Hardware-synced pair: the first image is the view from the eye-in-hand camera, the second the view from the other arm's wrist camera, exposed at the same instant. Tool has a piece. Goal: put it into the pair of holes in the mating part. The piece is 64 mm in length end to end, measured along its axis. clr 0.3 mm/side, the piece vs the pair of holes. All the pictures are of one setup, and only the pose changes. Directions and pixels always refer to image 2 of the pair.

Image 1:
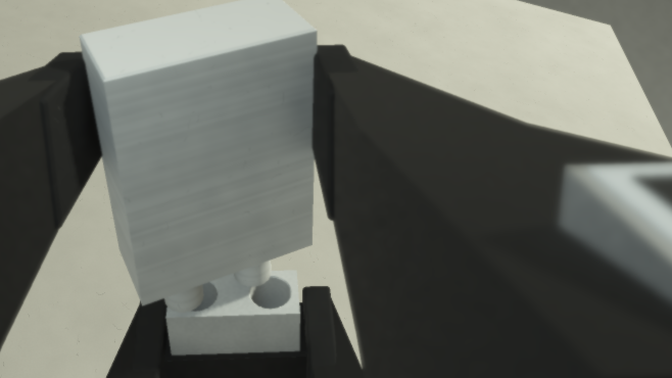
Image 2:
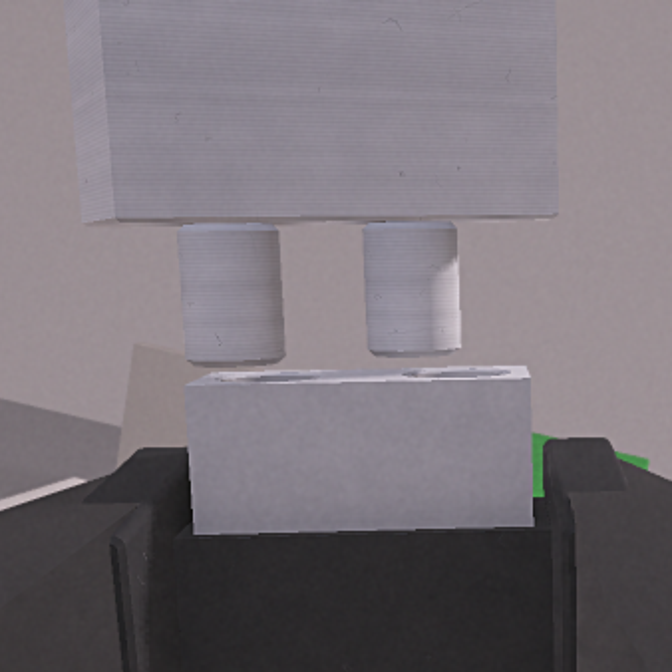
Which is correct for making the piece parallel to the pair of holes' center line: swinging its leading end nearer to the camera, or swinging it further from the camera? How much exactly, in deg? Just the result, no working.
0°

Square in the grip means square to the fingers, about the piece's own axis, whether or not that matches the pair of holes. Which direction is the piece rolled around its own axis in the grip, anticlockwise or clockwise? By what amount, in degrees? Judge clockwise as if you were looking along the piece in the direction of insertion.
Anticlockwise, 24°

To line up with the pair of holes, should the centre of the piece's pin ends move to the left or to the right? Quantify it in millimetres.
Right, 3.1 mm

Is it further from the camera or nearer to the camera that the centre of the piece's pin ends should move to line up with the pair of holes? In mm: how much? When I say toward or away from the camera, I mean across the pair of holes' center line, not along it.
Nearer, 1.1 mm
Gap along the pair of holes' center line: 1.4 mm

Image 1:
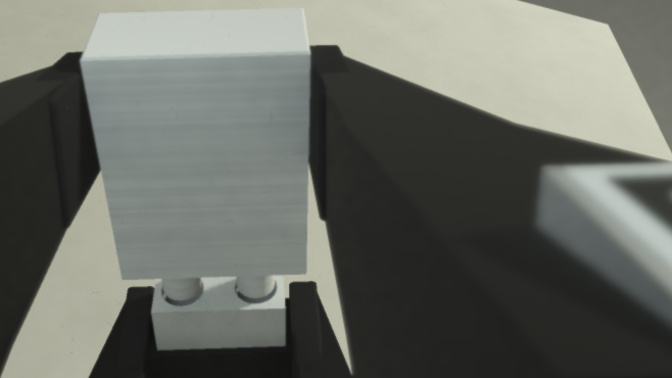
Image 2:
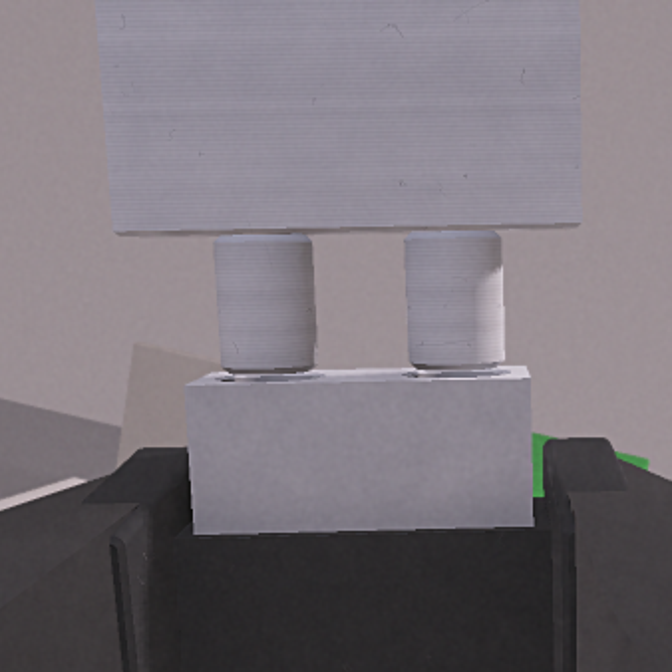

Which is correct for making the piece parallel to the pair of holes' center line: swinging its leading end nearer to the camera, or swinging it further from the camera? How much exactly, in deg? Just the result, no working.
0°

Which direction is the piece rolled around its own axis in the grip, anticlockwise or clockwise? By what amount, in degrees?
0°

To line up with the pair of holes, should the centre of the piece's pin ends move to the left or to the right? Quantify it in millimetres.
0.0 mm

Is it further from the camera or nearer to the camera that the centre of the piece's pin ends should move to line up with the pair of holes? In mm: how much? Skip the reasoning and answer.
0.0 mm
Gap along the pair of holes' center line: 0.5 mm

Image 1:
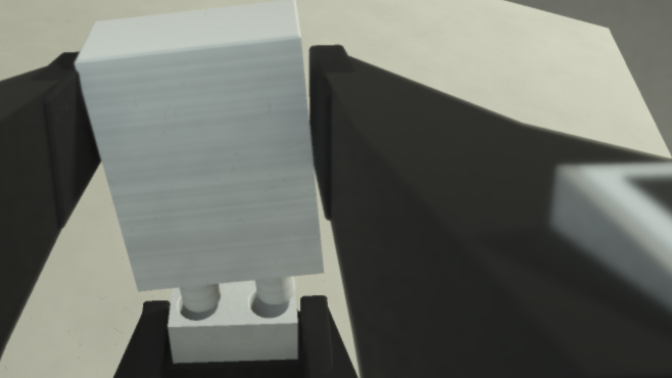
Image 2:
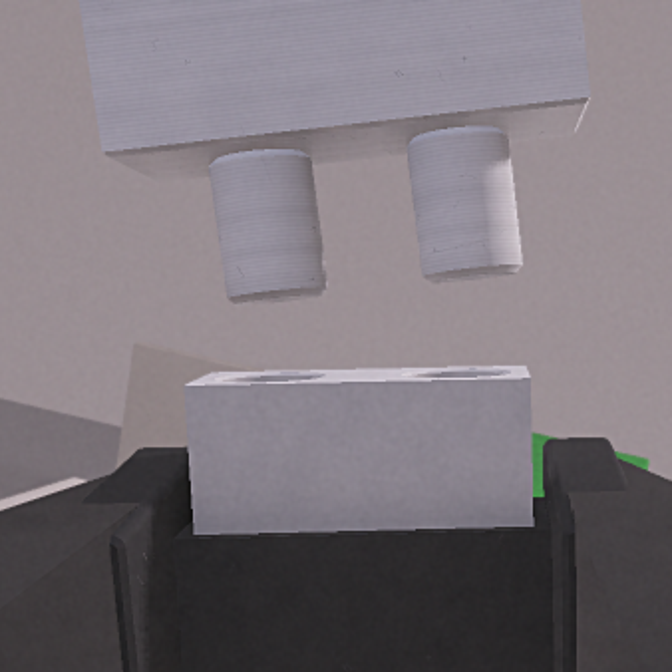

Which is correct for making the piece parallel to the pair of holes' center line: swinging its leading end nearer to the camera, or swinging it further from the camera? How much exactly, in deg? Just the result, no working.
Further, 4°

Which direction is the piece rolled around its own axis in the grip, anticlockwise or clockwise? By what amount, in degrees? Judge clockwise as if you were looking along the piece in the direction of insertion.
0°

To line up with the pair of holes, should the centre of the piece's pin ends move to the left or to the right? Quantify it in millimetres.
Left, 1.3 mm

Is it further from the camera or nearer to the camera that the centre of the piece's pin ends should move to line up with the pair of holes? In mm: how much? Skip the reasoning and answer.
Further, 4.8 mm
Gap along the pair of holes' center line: 7.6 mm

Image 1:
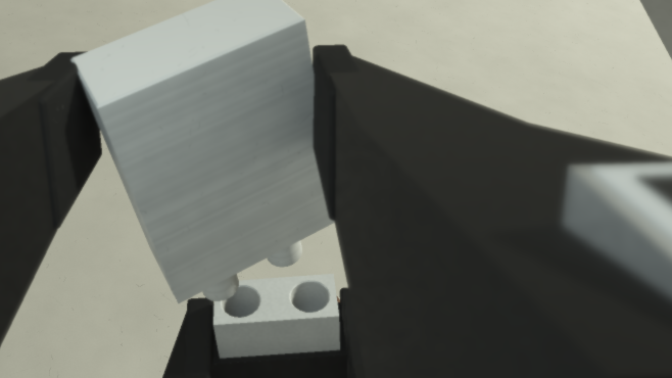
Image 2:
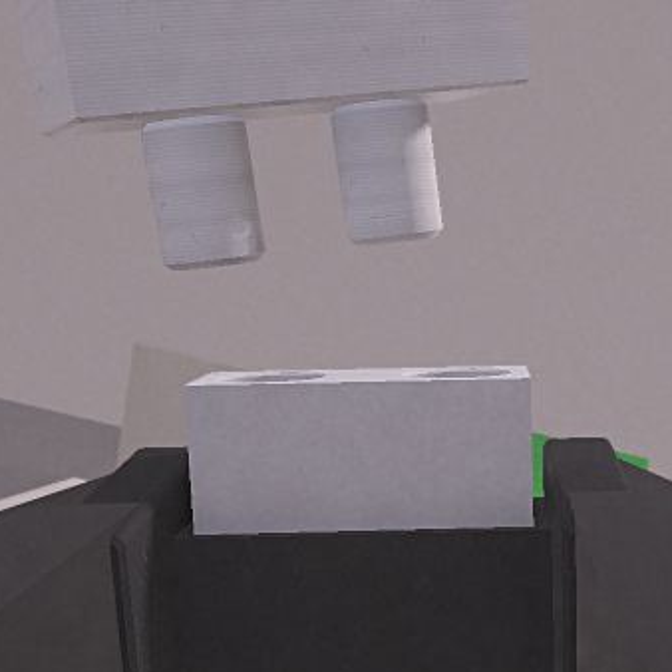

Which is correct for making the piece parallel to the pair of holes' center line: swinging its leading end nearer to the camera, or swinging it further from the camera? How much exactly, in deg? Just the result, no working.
Nearer, 2°

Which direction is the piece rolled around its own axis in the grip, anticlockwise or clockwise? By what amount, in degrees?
Anticlockwise, 26°

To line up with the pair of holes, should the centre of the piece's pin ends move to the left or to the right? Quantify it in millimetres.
Right, 4.3 mm
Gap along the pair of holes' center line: 10.7 mm

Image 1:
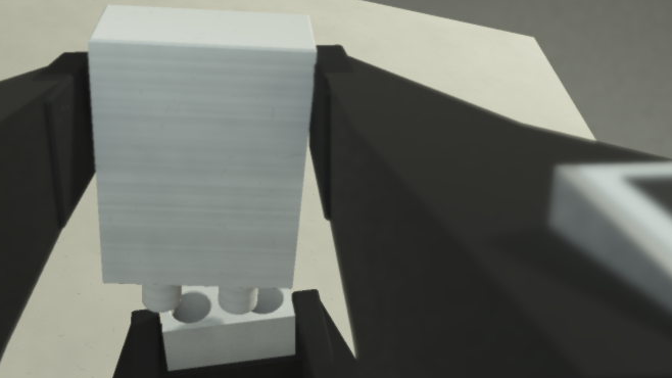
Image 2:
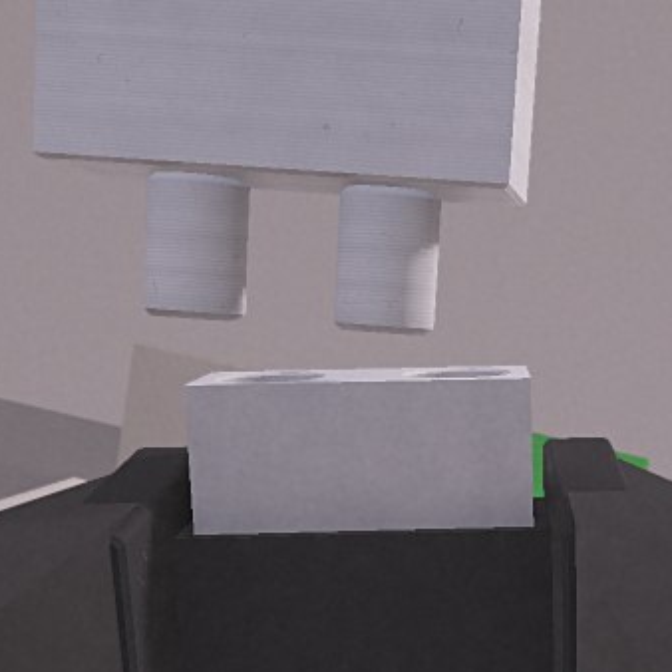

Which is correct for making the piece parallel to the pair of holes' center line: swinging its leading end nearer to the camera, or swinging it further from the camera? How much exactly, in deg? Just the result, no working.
Further, 2°

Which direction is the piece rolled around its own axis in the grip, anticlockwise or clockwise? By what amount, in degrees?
0°

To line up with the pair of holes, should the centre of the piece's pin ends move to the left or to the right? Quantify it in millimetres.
Right, 6.3 mm

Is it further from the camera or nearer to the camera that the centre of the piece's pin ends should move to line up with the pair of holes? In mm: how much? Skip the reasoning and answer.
Further, 2.7 mm
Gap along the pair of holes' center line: 4.7 mm

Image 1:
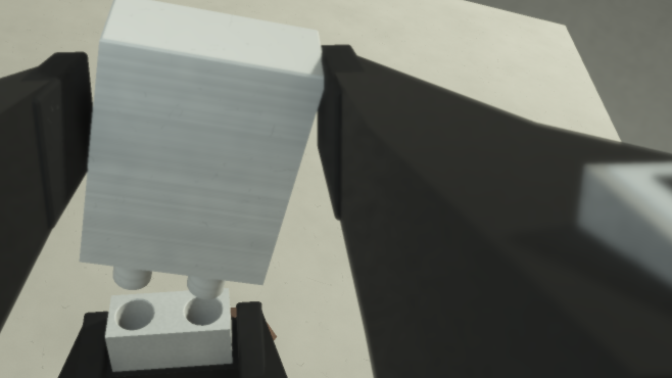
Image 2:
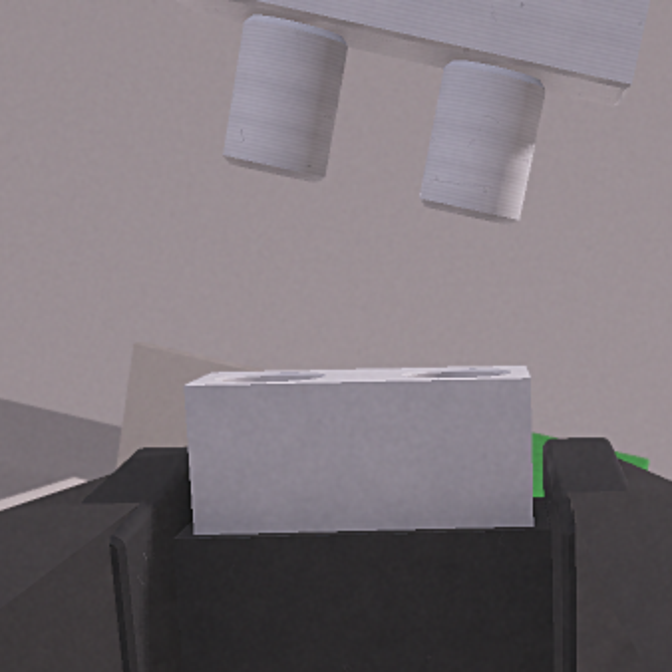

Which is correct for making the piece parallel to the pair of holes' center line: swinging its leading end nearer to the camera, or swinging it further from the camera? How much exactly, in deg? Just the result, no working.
Nearer, 3°

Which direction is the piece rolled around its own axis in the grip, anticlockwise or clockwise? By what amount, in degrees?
0°

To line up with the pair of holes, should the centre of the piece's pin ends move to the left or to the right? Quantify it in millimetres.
Left, 1.2 mm

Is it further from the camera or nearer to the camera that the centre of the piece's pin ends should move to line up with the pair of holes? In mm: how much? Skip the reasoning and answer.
Further, 4.7 mm
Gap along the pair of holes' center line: 15.3 mm
